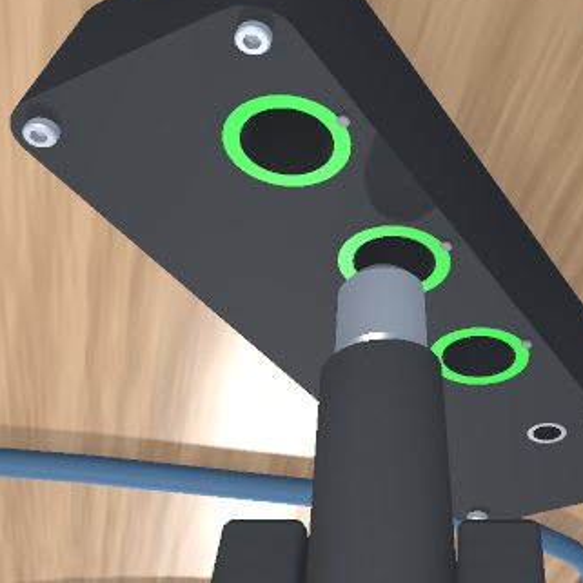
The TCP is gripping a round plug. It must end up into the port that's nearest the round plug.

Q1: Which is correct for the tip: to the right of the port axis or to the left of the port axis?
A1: Left
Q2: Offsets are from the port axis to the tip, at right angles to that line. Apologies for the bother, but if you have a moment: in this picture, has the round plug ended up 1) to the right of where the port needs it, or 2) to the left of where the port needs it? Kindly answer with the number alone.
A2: 2
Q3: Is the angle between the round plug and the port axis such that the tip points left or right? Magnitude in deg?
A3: 5 deg left
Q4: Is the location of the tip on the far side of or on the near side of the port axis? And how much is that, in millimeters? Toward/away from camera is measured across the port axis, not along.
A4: 3.0 mm to the near side
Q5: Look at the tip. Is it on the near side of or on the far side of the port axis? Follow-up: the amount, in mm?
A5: 3.0 mm to the near side
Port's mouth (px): (394, 262)
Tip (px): (381, 282)
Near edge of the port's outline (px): (396, 235)
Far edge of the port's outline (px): (392, 287)
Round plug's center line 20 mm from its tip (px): (381, 419)
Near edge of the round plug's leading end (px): (382, 264)
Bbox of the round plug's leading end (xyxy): [351, 264, 410, 300]
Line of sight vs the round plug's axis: 57 deg
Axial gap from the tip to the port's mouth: 5.7 mm
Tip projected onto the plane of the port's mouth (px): (384, 250)
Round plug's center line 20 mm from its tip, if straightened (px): (369, 419)
